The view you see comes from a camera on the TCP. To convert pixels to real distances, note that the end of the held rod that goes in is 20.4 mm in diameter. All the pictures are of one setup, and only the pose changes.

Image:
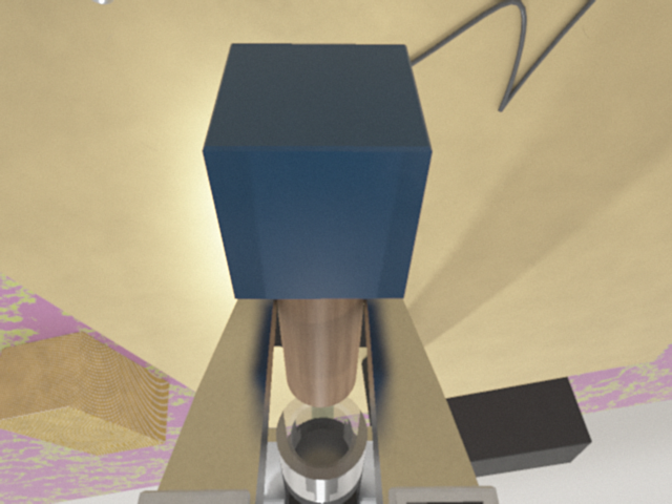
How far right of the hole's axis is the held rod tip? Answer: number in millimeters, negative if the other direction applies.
0.1
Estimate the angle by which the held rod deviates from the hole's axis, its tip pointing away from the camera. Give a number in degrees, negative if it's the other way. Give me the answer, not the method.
-1
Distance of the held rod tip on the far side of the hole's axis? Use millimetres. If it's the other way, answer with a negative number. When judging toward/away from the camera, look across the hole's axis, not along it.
4.6
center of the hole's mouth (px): [321, 431]
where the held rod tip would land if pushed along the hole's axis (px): [322, 418]
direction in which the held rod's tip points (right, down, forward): [-0.02, 0.67, 0.74]

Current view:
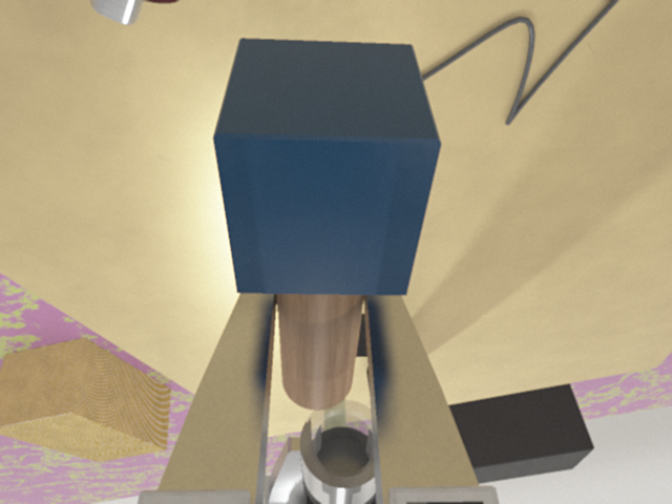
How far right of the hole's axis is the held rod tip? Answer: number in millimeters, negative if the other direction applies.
-8.9
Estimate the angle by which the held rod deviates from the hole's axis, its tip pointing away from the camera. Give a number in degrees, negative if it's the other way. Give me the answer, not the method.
-2
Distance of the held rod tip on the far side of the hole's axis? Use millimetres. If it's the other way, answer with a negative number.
3.2
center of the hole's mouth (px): [344, 441]
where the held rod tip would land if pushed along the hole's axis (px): [318, 431]
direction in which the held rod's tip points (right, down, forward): [-0.04, 0.69, 0.72]

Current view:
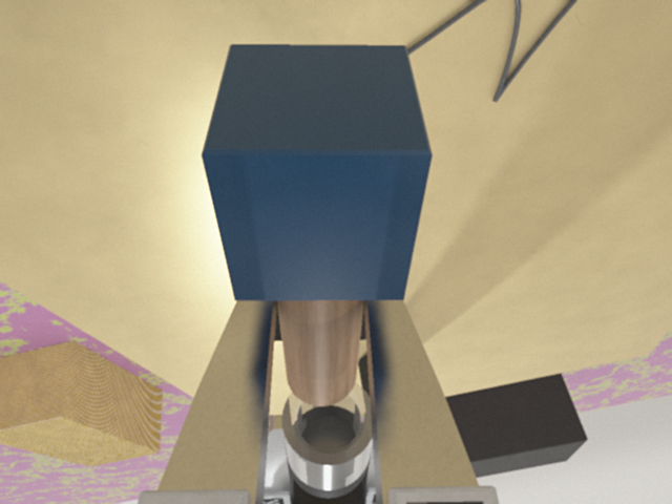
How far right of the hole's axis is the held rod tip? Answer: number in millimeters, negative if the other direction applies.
-2.2
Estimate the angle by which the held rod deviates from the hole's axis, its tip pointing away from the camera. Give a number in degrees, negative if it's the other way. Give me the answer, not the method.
0
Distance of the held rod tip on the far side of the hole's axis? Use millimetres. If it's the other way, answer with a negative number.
2.7
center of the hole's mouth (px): [328, 417]
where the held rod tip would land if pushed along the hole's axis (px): [322, 409]
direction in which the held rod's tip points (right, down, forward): [-0.02, 0.67, 0.75]

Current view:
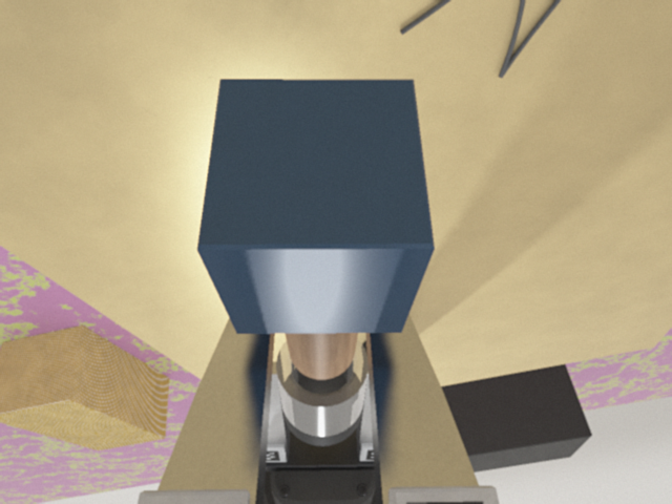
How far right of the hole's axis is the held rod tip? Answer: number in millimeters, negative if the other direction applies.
0.0
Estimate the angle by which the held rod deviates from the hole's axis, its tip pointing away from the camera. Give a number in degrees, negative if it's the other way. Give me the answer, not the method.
13
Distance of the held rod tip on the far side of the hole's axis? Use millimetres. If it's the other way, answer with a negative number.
-2.0
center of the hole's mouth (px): [322, 362]
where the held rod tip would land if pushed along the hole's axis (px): [322, 368]
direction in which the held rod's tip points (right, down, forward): [-0.02, 0.48, 0.88]

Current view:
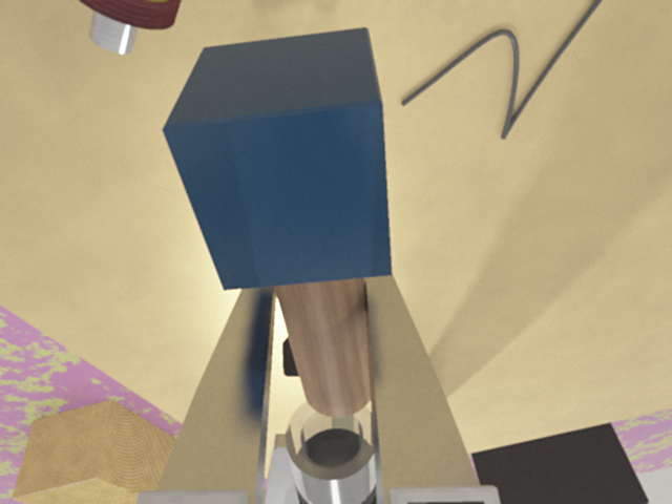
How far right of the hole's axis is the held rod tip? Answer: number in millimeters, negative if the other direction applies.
4.0
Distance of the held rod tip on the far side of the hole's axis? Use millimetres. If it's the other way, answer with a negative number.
-2.4
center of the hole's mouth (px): [331, 433]
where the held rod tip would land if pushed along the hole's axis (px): [344, 439]
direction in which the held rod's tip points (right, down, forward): [0.11, 0.74, 0.66]

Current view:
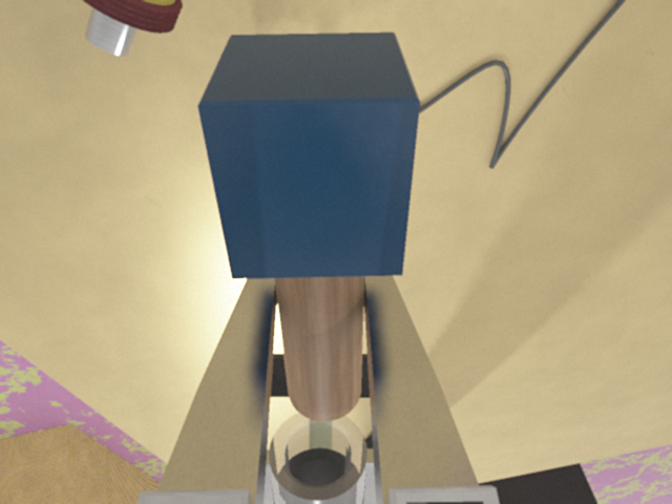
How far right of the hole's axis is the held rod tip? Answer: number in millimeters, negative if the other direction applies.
2.2
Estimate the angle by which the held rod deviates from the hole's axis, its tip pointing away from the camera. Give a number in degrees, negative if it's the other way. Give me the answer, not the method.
2
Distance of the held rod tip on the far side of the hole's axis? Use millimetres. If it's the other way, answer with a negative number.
2.9
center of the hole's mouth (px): [318, 450]
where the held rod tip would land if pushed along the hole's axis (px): [325, 442]
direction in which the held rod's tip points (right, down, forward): [0.01, 0.77, 0.64]
